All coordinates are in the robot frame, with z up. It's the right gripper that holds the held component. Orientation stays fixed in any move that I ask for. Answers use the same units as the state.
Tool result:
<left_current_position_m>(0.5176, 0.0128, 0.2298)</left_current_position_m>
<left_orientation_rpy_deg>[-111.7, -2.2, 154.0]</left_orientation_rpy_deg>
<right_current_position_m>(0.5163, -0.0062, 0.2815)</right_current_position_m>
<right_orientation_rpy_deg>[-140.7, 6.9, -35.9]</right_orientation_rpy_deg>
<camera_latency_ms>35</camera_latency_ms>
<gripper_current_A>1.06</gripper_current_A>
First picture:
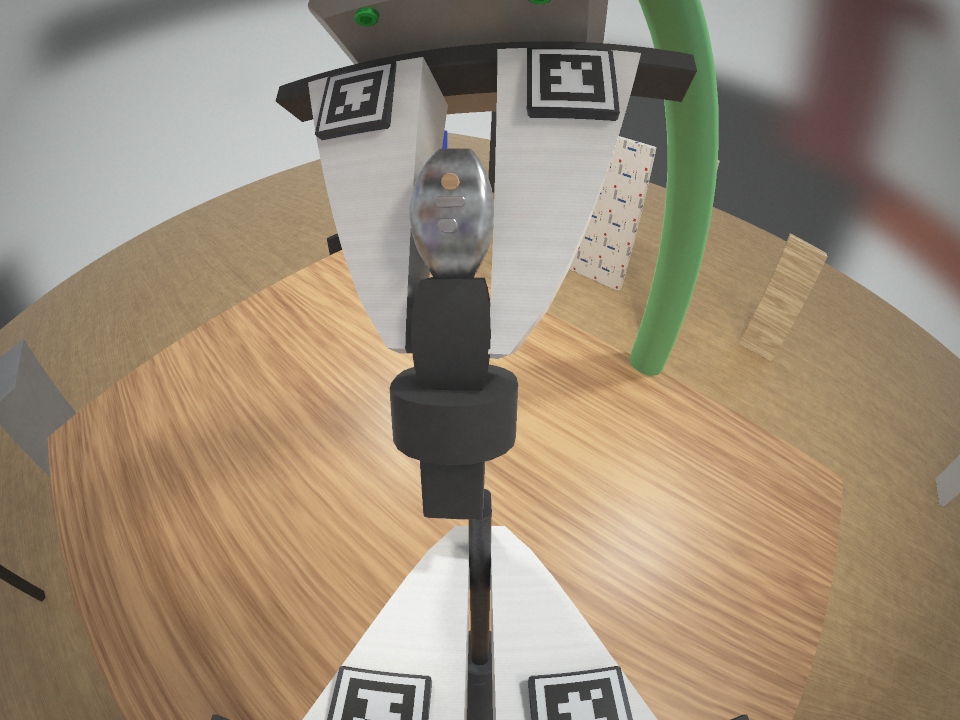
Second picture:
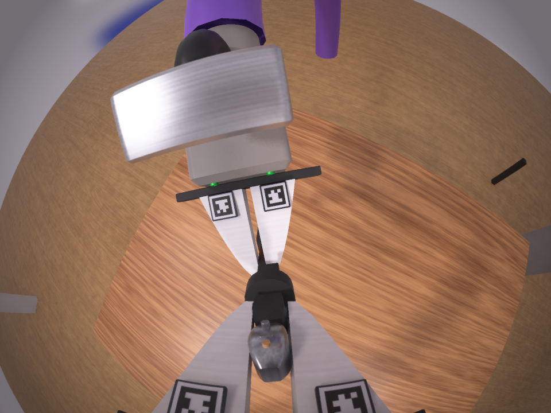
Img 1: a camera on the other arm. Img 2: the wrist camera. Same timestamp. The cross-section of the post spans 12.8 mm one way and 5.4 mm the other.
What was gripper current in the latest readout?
1.06 A
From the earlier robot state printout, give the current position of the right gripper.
(0.5163, -0.0062, 0.2815)
